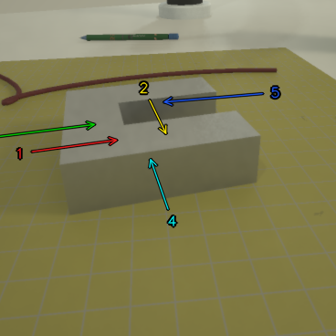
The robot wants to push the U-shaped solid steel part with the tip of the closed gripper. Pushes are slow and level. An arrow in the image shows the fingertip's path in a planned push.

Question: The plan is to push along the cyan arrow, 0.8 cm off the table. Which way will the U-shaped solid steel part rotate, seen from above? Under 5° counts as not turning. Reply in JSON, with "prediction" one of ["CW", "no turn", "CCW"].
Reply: {"prediction": "no turn"}
